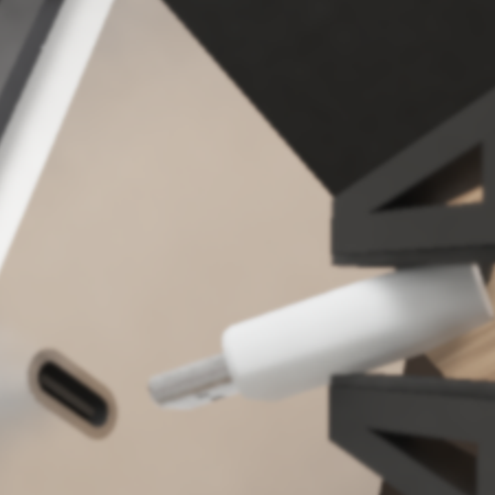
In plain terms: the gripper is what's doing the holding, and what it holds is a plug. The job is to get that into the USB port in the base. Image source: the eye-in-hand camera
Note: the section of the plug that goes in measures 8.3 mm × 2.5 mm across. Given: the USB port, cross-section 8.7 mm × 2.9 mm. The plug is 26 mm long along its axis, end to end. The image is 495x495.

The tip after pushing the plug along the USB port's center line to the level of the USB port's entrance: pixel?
[85, 403]
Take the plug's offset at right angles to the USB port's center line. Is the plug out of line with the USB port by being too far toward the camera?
No
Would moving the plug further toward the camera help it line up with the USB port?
Yes
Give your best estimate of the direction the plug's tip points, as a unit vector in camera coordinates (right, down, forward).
[-0.91, 0.32, 0.26]
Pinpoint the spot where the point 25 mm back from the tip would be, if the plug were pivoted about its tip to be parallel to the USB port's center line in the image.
[450, 363]
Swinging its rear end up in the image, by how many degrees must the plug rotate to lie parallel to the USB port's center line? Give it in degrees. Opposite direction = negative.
-12
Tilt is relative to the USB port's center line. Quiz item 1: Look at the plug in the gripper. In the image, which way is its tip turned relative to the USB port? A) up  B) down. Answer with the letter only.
B
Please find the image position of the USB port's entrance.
[74, 394]
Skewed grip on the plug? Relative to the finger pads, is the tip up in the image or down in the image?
down
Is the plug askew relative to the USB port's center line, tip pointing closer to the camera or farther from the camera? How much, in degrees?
closer, 21°
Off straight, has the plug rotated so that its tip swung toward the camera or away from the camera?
Toward the camera
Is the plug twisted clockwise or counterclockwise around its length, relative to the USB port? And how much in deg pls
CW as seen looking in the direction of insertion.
counterclockwise, 31°
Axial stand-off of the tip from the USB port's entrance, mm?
9.6 mm
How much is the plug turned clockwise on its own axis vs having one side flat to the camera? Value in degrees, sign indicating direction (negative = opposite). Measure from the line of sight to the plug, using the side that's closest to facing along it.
+9
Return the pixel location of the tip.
[168, 394]
